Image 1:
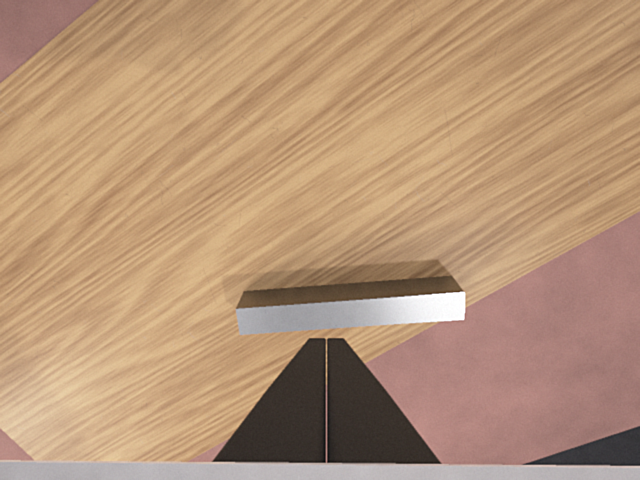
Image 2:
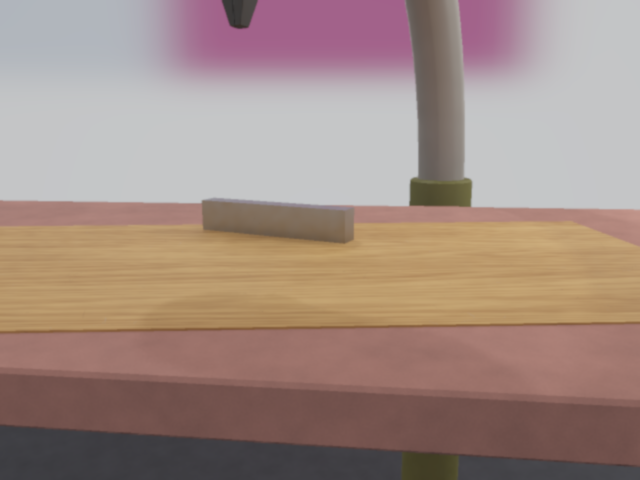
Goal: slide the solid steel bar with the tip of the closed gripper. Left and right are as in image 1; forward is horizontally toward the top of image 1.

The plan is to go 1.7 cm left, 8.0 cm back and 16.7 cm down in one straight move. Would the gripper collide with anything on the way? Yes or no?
Yes
